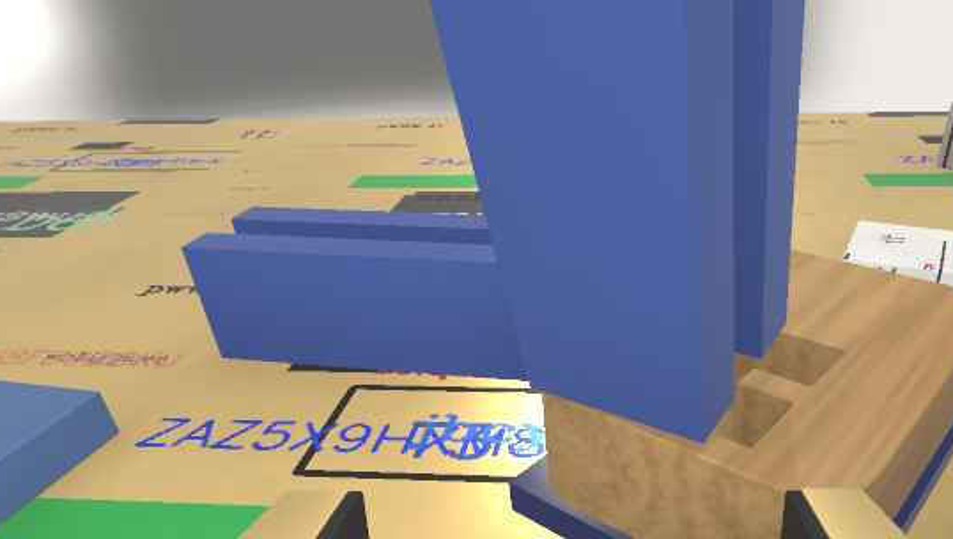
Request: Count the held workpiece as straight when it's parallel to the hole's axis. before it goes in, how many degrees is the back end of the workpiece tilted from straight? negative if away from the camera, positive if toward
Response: +9°
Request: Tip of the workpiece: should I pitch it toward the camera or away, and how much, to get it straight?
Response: Toward, 9°
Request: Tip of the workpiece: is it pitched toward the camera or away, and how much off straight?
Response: Away, 9°
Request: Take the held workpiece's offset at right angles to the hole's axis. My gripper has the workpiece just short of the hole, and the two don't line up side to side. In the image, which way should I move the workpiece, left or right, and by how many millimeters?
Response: Right, 7 mm
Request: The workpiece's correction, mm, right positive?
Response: 7 mm
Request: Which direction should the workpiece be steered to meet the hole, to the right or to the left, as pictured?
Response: It should be steered to the right.
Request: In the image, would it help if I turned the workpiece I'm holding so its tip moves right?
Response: No
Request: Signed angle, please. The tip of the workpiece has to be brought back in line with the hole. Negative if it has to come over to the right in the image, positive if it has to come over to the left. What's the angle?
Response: 5°
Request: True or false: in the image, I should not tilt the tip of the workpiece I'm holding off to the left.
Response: False
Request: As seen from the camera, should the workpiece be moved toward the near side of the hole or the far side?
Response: far
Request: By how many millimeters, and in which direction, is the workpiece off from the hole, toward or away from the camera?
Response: 5 mm toward the camera
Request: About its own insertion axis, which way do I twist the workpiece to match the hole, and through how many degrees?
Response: Clockwise, through 5 degrees.
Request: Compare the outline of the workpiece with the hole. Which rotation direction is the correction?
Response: Clockwise
